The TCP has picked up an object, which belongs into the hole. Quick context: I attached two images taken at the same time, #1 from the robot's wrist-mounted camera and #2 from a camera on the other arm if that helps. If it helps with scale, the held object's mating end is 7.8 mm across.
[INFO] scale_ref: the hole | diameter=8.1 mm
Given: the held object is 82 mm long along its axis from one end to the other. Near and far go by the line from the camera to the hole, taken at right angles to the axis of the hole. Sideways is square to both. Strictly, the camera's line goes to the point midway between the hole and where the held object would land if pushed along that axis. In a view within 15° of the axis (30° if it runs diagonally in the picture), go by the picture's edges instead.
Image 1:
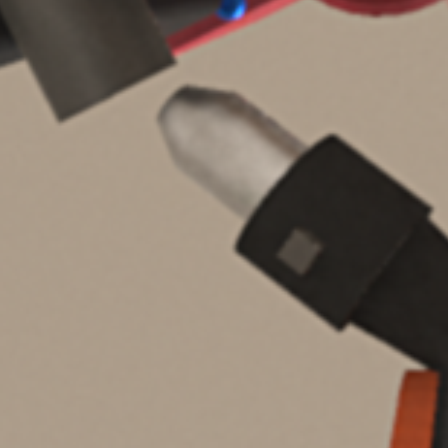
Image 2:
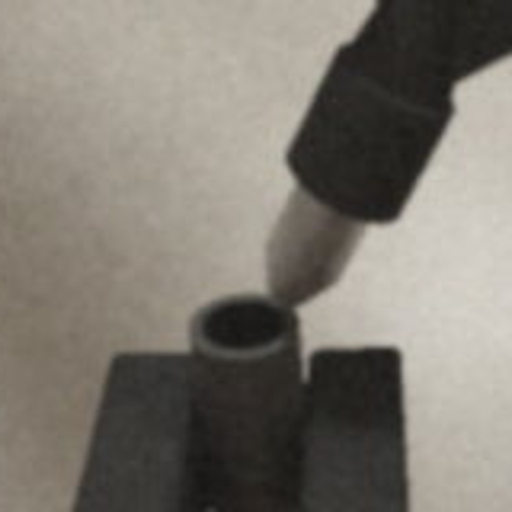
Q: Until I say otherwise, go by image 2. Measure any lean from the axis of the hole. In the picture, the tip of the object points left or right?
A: left
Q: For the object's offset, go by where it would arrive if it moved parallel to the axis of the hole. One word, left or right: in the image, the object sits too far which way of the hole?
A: right
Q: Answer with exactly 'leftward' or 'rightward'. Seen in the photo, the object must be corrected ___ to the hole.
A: leftward
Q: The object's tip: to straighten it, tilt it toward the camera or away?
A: Away, by 4.8°.
